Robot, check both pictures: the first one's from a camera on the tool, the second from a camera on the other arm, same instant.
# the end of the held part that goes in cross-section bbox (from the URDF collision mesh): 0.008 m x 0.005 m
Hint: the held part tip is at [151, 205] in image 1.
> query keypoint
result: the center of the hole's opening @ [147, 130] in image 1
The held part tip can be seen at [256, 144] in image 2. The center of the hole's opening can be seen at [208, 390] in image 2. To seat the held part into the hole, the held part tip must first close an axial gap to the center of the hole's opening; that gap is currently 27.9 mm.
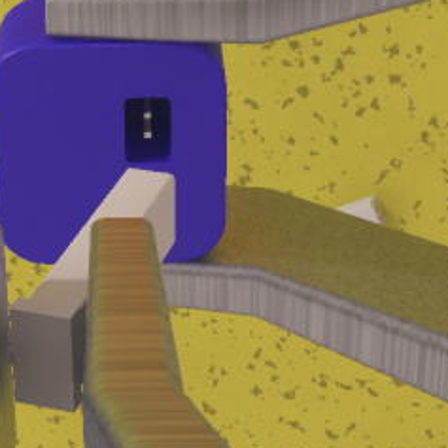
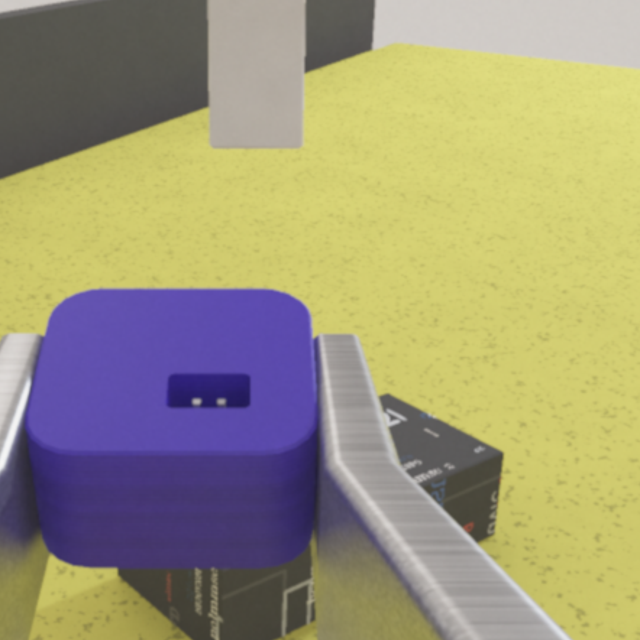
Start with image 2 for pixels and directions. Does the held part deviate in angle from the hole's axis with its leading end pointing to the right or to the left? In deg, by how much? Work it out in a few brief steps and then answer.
Leading end at [256, 144]
10 mm back along its center line: [256, 27]
If it were straight, that would be at [256, 36]
The difference has a component of 1.1 px to the right
At about 12.01 px/mm, that's 1.1 / 12.01 = 0.1 mm
Its rear end leans asin(0.1 / 10) = 1° that way, so its leading end points to the left
Answer: Left, 1°
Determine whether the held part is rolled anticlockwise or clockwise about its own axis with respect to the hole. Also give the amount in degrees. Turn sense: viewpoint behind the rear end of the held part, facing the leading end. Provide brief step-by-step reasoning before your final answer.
Across its leading end, its midline runs from [210, 144] to [302, 145]
Matched to the hole, that would run from [210, 144] to [302, 145]
So it's rolled about 0°
Answer: 0°
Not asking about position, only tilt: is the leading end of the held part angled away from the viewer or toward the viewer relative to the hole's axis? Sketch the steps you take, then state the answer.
If it were straight, the held part would be seen about 62° from end-on
It's seen about 81° from end-on
Its rear end leans 81 - 62 = 19° away from the viewer, so its leading end points toward the viewer
Answer: Toward
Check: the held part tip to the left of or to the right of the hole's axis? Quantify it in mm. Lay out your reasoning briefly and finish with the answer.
Leading end at [256, 144], hole at [208, 390]
Gap along the axis ≈ 27.9 mm
Pushed straight in, it lands at [256, 391]
Its miss has a component of 47.5 px to the right
Scale that way ≈ 9.92 px/mm
Offset = 47.5 / 9.92 = 4.8 mm
Answer: Right, 4.8 mm
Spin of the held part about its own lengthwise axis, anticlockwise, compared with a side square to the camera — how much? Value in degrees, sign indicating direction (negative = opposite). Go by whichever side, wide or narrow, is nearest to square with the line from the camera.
0
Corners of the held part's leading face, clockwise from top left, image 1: [127, 166], [175, 173], [175, 243], [128, 236]
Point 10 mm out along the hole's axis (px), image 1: [148, 168]
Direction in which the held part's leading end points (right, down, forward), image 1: [0.32, -0.47, 0.82]
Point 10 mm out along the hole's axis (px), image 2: [206, 310]
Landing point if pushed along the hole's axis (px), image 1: [149, 93]
